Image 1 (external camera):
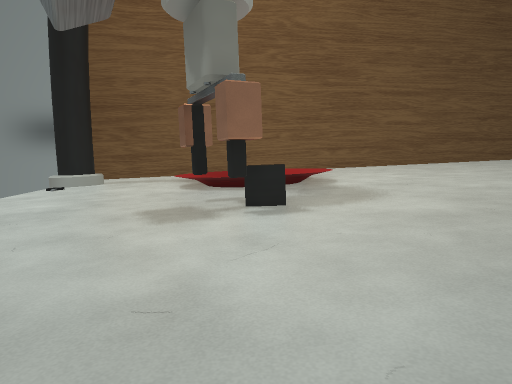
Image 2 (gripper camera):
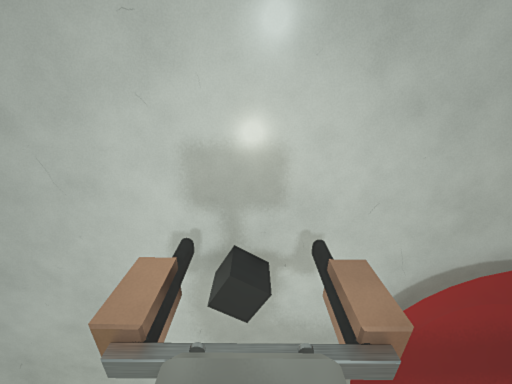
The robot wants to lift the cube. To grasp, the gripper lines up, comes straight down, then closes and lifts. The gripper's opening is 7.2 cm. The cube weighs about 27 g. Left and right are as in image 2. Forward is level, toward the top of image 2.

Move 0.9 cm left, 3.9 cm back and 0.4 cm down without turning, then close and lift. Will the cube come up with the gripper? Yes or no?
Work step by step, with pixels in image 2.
Open fingertips: (189, 288) and (291, 289)
Their height above the table: 2.1 cm
Way in: clear.
The fingers overlap it by 1.0 cm from their tips.
Width at the pads: 4.0 cm
Once gripped, the pads press on it about 20° from head-on.
Weight: about 27 g
Center of mass: (240, 282), 0.1 cm horizontally from the middle of where it's gripped
The pads can hold that.
Answer: Yes
